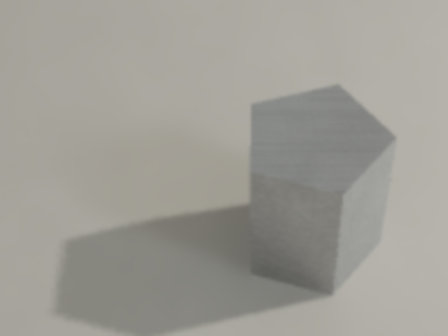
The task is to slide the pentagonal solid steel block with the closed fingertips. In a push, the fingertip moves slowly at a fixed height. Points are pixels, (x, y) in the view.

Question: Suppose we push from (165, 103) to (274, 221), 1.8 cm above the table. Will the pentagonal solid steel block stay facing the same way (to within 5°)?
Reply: No.
